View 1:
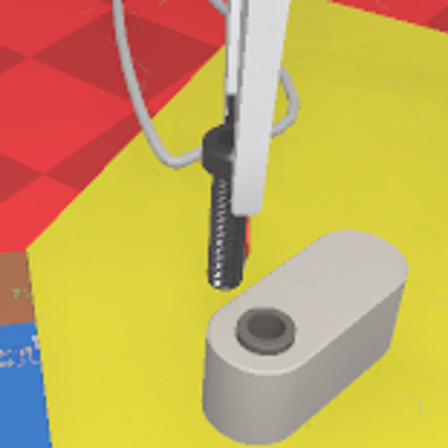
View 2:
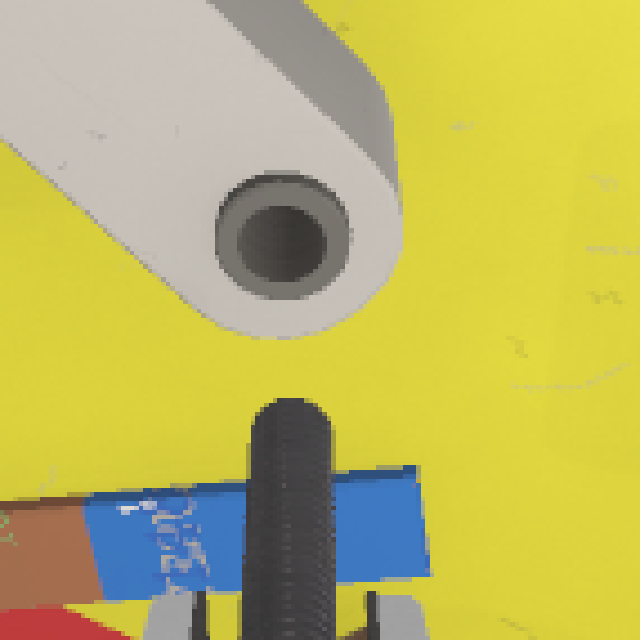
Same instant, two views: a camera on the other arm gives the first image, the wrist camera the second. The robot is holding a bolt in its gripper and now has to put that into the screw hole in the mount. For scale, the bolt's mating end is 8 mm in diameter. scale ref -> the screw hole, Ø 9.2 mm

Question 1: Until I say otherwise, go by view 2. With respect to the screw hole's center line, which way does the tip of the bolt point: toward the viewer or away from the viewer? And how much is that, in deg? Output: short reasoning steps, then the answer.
Tip at (291, 429)
20 mm back along its center line: (288, 583)
If it were straight, that would be at (286, 580)
The difference has a component of 3.3 px away from the viewer
At about 9.33 px/mm, that's 3.3 / 9.33 = 0.4 mm
Its back end leans asin(0.4 / 20) = 1° that way, so its tip points toward the viewer
Final answer: 1° toward
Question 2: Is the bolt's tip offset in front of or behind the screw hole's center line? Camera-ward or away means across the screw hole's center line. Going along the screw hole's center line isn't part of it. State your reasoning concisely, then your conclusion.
View 2: tip at (291, 429), screw hole at (281, 244)
View 1: tip at (224, 279), screw hole at (266, 326)
Let g be the gap along the axis, d the offset away from view 2's camera, and s the offset to the right in view 2
s ≈ 1.7 mm
In view 2 it looks 17.4 mm out along the axis: 0.5 g + 0.86 d - 0.01 s = 17.4
In view 1 it looks 9.2 mm out along the axis: 0.72 g - 0.11 d - 0.68 s = 9.2
Solving: g = 16.1 mm, d = 10.9 mm
Final answer: Behind
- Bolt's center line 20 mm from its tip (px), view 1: (228, 208)
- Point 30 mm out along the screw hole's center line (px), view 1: (279, 226)
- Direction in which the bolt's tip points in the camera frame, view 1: [-0.05, 0.71, 0.70]
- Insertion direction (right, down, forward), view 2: [0.06, -0.41, 0.91]
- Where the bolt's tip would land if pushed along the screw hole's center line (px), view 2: (294, 335)
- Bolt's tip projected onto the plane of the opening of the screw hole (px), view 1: (220, 330)
